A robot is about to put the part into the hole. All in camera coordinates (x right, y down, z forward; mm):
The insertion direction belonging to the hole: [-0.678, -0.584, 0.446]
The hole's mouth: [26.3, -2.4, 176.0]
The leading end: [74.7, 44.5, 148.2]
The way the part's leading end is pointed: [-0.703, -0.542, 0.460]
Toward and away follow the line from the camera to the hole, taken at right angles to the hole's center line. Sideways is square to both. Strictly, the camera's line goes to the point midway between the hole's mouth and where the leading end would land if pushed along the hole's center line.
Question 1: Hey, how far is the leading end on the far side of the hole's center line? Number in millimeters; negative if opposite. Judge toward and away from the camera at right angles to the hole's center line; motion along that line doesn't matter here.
5
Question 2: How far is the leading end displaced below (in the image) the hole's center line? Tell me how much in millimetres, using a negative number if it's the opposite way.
4
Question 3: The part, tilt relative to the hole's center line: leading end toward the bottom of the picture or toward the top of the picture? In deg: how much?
2.8 degrees down
